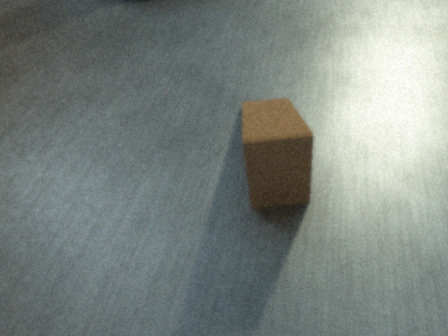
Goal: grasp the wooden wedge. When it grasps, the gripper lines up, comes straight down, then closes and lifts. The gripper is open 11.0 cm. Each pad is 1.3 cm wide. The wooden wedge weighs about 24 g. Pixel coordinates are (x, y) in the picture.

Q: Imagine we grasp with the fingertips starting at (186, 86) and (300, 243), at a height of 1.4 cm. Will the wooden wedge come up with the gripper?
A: No.
